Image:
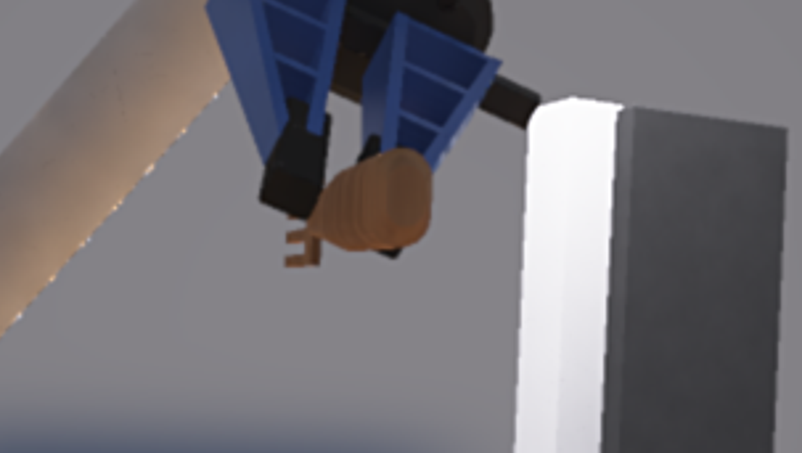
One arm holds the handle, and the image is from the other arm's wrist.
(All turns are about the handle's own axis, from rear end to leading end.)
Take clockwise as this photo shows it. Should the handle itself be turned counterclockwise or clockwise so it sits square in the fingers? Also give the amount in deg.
clockwise, 19 deg
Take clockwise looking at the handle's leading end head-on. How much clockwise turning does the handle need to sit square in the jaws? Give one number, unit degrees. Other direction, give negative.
19
